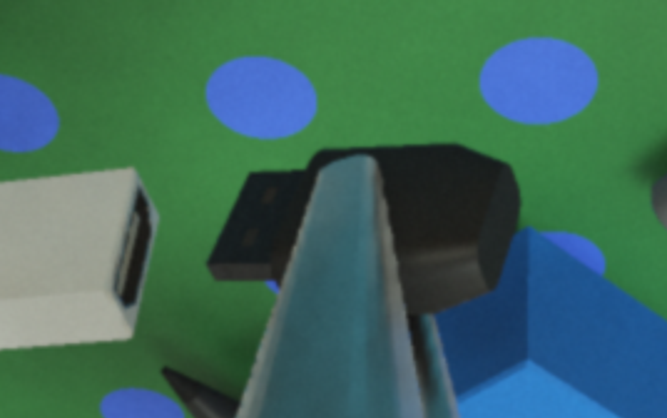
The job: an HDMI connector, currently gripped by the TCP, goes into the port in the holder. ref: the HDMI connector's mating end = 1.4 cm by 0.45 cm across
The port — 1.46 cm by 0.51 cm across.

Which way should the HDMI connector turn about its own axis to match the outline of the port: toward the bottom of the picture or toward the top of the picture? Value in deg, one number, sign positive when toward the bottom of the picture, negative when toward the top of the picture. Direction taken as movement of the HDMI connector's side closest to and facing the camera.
3

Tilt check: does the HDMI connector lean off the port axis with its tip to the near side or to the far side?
far side

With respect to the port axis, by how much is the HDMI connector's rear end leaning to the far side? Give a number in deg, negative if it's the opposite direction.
-13

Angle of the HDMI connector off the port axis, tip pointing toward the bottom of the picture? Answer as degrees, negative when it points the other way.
-4

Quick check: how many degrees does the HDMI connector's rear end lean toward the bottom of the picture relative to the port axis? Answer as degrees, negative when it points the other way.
4

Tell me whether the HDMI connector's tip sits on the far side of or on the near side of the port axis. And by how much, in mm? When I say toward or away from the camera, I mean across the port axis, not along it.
2 mm to the far side

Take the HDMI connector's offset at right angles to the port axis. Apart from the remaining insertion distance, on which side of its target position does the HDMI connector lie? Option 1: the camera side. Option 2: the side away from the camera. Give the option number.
2

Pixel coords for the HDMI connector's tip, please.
(234, 230)

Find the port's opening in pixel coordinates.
(135, 251)

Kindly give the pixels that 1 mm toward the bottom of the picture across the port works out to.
9.0

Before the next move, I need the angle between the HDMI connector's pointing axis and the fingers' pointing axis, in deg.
71

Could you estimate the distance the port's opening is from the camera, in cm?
16.5 cm

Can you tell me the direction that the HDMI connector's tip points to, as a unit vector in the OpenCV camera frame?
[-0.88, 0.00, 0.48]

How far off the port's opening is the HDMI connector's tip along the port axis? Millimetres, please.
11 mm

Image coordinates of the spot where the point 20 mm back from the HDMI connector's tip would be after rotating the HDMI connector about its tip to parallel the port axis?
(412, 213)

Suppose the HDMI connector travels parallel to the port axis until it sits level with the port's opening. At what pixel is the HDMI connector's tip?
(139, 240)

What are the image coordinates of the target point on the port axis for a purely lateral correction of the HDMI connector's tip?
(230, 242)
